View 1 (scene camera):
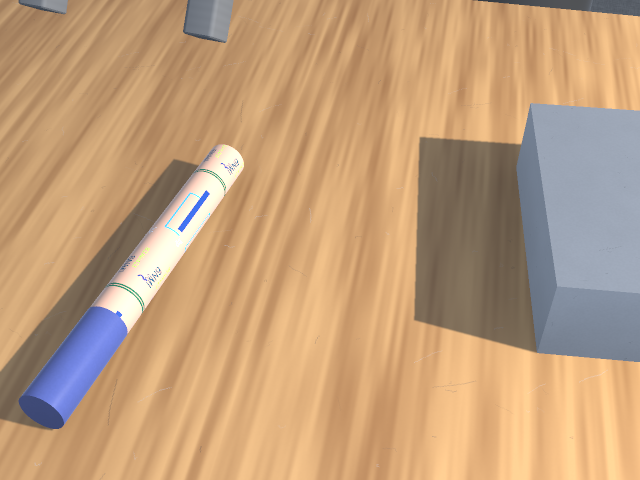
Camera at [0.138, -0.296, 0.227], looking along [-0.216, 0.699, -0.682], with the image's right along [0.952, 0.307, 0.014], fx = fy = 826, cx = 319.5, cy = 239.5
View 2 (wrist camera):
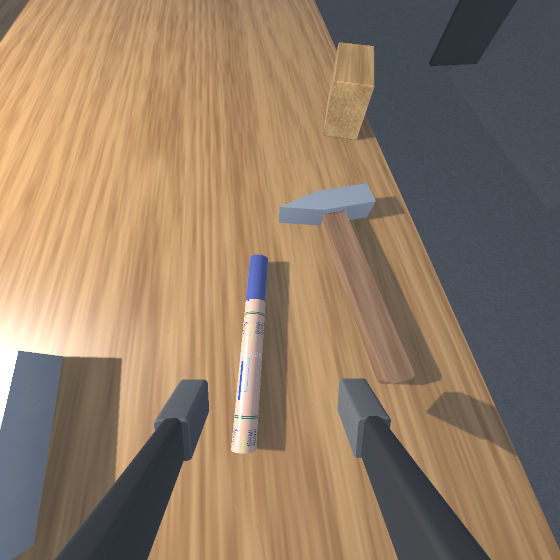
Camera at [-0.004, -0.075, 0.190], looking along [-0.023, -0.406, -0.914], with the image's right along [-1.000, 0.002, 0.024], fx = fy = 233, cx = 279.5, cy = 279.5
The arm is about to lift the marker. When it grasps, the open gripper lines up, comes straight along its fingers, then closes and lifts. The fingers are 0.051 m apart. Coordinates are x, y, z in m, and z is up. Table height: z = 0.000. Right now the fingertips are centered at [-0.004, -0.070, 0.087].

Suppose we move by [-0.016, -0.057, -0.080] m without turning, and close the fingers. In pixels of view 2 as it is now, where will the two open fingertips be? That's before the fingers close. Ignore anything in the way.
[263, 312] and [326, 312]

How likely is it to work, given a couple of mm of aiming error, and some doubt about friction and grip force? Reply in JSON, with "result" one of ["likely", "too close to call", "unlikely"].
{"result": "unlikely"}
